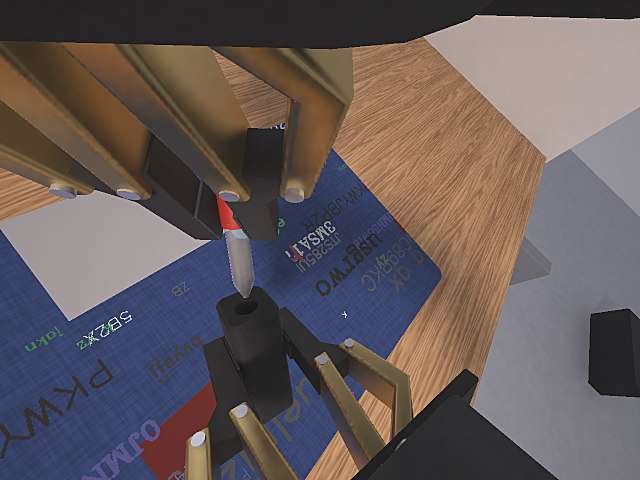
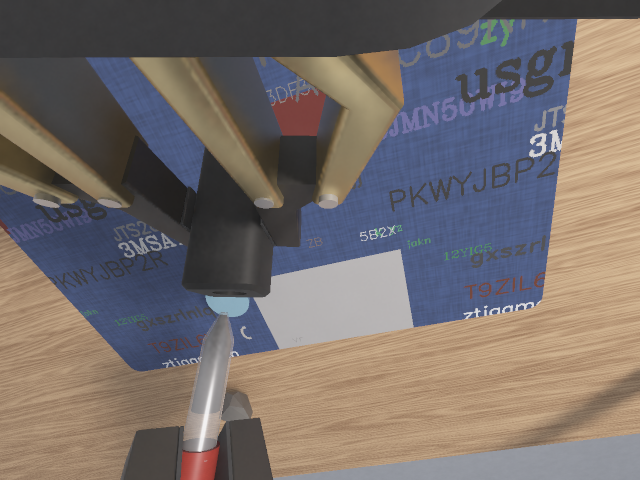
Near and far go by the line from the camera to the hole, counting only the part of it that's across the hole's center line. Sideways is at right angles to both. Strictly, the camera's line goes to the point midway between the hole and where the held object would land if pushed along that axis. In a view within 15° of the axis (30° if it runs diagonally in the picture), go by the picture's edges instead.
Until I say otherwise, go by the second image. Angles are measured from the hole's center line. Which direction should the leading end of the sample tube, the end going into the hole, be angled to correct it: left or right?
left

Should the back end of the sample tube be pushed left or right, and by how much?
Right, 4.0°

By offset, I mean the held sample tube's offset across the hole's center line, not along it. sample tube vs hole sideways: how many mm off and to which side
1 mm, left
